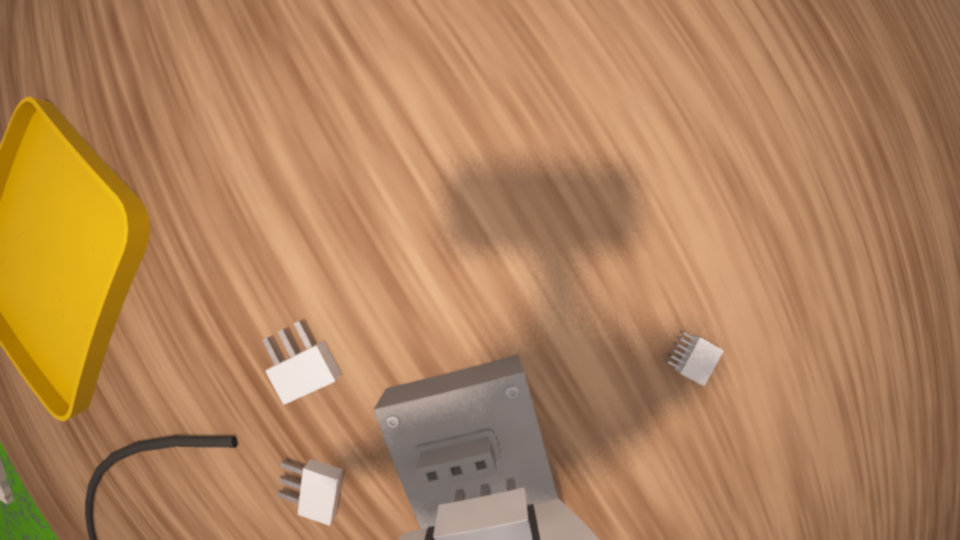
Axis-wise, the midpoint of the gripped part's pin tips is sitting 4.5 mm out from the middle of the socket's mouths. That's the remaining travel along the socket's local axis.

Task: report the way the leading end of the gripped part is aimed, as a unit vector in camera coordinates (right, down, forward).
[0.00, -0.13, 0.99]
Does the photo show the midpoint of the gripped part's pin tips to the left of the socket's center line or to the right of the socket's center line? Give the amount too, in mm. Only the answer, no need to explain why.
9.2 mm right
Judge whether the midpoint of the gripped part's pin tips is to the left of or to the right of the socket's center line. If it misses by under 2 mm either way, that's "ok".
Right
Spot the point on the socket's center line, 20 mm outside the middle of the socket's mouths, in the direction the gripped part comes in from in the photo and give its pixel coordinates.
[453, 506]
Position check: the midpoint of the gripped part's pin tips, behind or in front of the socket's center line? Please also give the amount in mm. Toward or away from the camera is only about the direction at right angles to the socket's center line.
2.7 mm behind
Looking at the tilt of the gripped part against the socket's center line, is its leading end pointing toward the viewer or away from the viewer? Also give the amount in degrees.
3° toward
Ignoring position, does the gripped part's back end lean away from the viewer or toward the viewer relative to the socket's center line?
Away
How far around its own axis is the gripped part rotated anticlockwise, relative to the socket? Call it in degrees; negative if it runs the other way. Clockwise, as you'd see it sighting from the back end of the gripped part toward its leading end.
0
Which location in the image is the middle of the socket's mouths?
[456, 471]
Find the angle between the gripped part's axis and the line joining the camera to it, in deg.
35
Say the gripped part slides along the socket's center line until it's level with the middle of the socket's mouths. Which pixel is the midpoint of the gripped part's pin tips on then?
[485, 479]
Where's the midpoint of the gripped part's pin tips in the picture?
[485, 487]
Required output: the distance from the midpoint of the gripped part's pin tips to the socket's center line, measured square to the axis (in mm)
9.5
